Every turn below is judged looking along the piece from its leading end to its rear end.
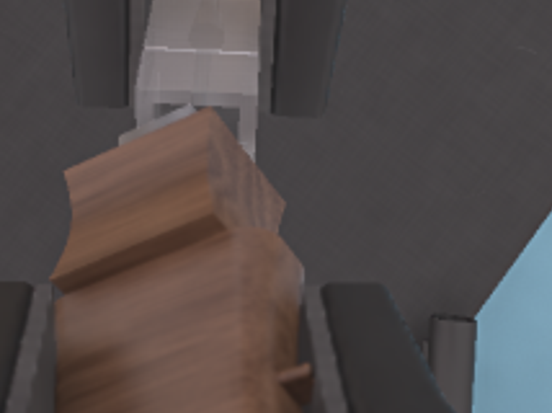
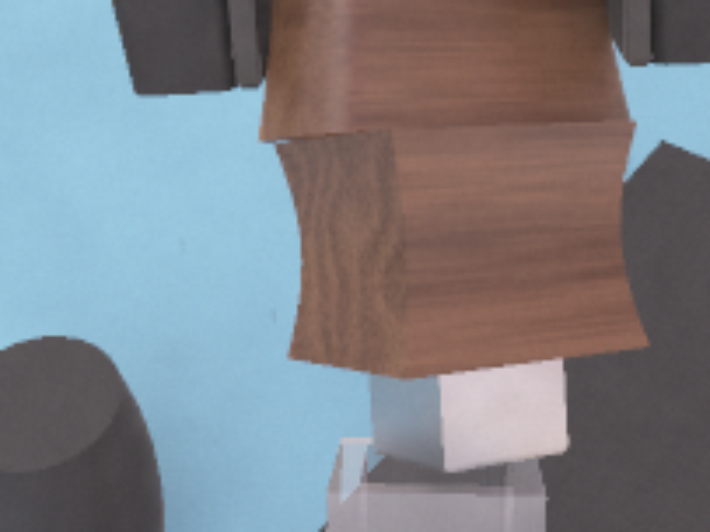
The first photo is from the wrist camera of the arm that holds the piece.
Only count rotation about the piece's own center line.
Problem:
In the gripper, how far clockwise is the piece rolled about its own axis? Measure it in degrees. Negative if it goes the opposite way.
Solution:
+31
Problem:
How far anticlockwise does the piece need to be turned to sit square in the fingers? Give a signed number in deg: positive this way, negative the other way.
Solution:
+31
